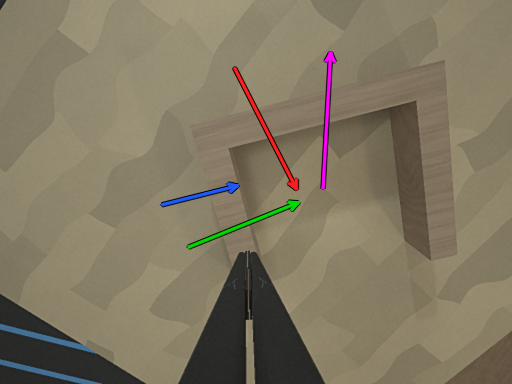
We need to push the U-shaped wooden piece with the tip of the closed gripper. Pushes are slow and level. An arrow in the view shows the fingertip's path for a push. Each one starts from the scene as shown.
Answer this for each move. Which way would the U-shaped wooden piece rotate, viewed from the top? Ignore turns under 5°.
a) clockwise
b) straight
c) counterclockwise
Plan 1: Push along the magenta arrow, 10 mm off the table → b
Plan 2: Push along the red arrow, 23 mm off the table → c
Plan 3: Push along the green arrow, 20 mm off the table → c
